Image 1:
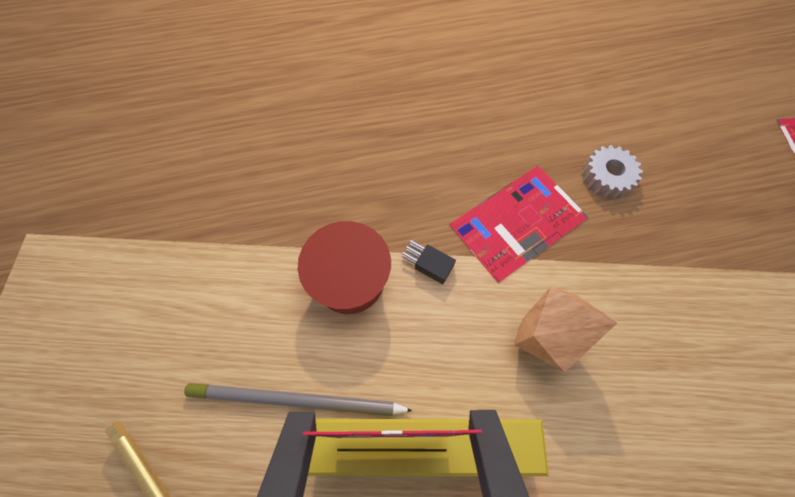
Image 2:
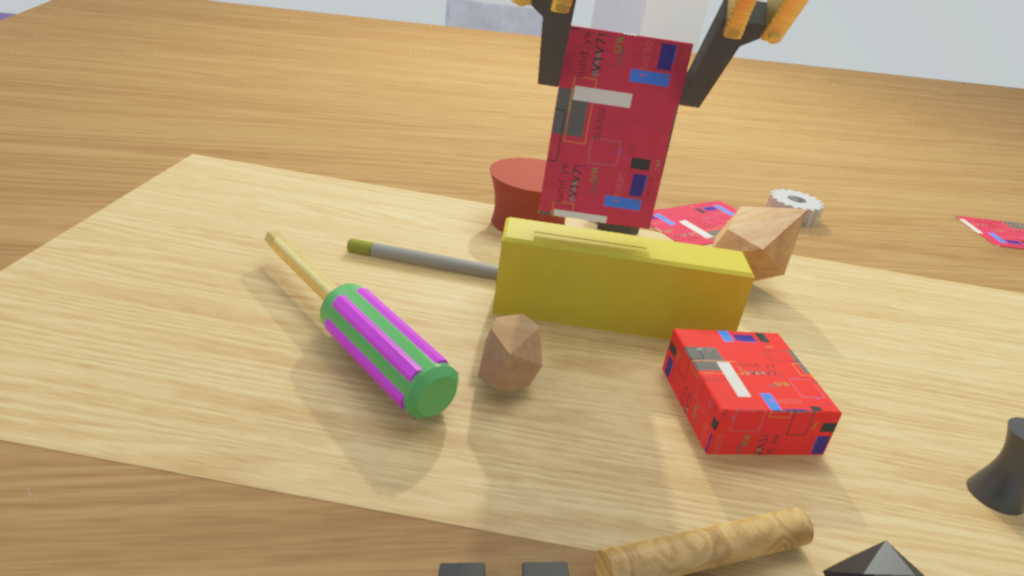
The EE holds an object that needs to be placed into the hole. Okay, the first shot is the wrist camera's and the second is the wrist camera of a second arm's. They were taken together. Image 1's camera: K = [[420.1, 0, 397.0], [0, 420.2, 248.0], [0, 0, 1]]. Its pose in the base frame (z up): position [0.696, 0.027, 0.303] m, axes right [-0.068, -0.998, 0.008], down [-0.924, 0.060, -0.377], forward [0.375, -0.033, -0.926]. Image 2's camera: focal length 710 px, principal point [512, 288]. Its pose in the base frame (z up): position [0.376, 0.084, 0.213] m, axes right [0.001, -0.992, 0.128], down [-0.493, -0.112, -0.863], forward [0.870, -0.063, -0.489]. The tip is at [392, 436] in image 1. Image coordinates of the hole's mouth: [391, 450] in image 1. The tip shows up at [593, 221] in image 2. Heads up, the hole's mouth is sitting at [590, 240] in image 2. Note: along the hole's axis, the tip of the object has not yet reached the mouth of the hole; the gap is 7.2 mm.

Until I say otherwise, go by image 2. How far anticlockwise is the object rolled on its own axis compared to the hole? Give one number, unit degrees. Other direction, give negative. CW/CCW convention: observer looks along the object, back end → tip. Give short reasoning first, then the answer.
Across its tip, its midline runs from [540, 213] to [646, 228]
Matched to the hole, that would run from [541, 213] to [646, 229]
So it's rolled about 1° anticlockwise
So: 1
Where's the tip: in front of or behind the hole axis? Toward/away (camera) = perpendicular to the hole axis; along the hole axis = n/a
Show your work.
Tip at [593, 221], hole at [590, 240]
Gap along the axis ≈ 7.2 mm
Pushed straight in, it lands at [590, 234]
Its miss has a component of 5.6 px away from the viewer
Scale that way ≈ 0.85 px/mm
Offset = 5.6 / 0.85 = 6.6 mm
So: Behind
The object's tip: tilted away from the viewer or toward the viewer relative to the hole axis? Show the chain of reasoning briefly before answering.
If it were straight, the object would be seen about 67° from end-on
It's seen about 70° from end-on
Its back end leans 70 - 67 = 3° away from the viewer, so its tip points toward the viewer
So: Toward
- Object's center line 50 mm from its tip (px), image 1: [392, 434]
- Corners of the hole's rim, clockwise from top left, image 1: [339, 448], [444, 448], [444, 451], [338, 451]
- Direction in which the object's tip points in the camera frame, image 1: [-0.01, 0.42, 0.91]
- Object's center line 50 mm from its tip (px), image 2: [614, 117]
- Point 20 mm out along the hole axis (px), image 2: [598, 201]
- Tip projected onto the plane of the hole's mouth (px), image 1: [392, 435]
